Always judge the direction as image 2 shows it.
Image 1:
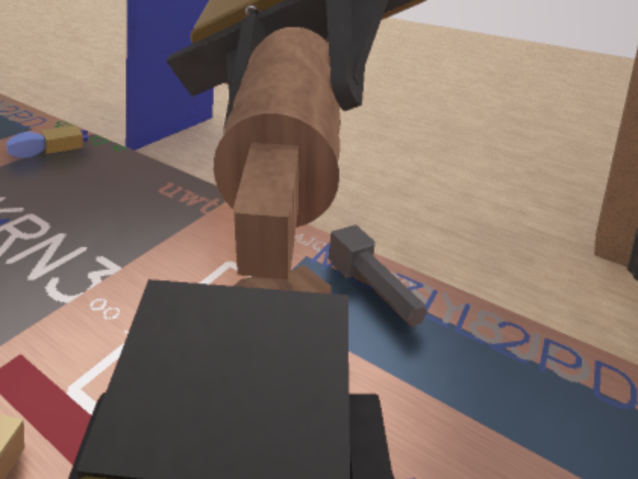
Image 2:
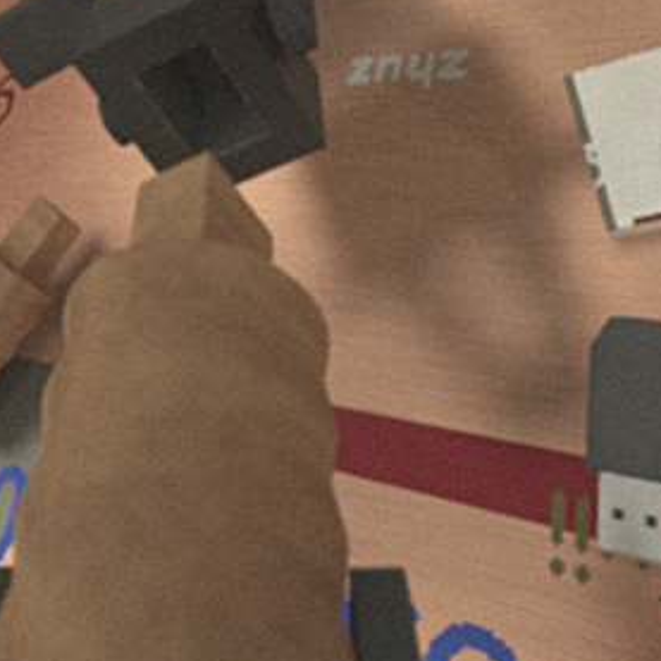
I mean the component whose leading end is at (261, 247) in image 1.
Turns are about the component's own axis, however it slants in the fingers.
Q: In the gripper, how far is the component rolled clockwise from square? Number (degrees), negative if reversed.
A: -29
